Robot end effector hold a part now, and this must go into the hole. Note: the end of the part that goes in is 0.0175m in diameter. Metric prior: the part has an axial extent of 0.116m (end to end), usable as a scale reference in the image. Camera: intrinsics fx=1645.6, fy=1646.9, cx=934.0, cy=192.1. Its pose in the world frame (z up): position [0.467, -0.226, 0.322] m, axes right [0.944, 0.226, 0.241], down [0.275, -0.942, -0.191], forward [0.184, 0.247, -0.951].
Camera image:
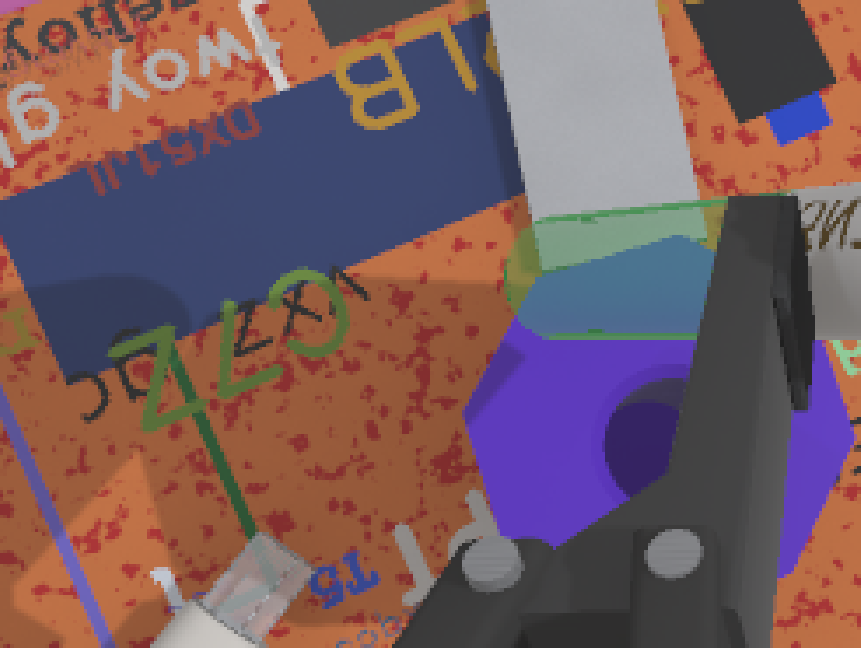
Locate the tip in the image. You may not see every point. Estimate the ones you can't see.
[557, 277]
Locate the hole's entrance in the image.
[672, 443]
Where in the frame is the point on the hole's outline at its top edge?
[674, 377]
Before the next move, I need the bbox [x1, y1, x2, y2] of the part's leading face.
[506, 222, 605, 333]
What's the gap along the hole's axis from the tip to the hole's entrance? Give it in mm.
Hard to tell from nearly end-on: roughly 2 to 28 mm. A side view would help.
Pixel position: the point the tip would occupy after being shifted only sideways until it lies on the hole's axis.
[684, 437]
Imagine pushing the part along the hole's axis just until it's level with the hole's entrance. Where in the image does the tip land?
[554, 295]
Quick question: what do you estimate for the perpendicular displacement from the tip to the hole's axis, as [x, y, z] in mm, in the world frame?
[23.1, -17.1, 0.0]
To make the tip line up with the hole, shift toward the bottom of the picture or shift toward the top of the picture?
down
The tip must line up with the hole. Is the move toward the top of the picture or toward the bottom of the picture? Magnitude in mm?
down, 22.0 mm
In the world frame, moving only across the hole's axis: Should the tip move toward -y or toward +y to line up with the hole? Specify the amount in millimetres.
-y, 17.1 mm
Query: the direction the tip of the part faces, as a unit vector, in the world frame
[-0.49, -0.04, -0.87]
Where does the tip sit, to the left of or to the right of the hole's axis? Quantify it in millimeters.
left, 18.4 mm
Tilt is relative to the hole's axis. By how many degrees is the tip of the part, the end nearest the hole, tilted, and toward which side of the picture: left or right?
29° to the left
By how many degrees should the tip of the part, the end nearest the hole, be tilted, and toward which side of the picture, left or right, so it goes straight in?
29° to the right
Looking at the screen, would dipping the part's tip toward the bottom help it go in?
Yes
